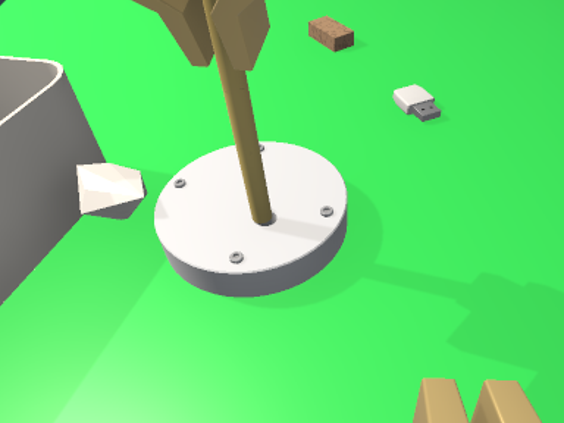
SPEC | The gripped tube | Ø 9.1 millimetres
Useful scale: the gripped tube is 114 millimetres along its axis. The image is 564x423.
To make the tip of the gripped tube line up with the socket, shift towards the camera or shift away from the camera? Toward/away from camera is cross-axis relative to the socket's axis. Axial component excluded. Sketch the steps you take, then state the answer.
Tip at (262, 216), socket at (266, 217)
Gap along the axis ≈ 3.1 mm
Pushed straight in, it lands at (263, 221)
Its miss has a component of 3.9 px towards the camera
Scale that way ≈ 1.52 px/mm
Offset = 3.9 / 1.52 = 2.6 mm
Answer: away
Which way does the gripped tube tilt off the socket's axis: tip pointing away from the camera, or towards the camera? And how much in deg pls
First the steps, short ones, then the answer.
If it were straight, the gripped tube would be seen about 47° from end-on
It's seen about 48° from end-on
Its back end leans 48 - 47 = 1° away from the camera, so its tip points towards the camera
Answer: towards, 1°
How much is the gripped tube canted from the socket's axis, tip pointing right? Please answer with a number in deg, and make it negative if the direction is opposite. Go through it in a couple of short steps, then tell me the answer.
Tip at (262, 216)
50 mm back along its center line: (241, 117)
If it were straight, that would be at (244, 118)
The difference has a component of 3.1 px left
At about 2.72 px/mm, that's 3.1 / 2.72 = 1.1 mm
Its back end leans asin(1.1 / 50) = 1° that way, so its tip points right
Answer: +1
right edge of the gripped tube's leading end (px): (272, 214)
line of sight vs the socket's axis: 47°
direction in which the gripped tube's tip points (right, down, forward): [0.14, 0.68, 0.72]
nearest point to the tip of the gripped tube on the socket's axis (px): (265, 212)
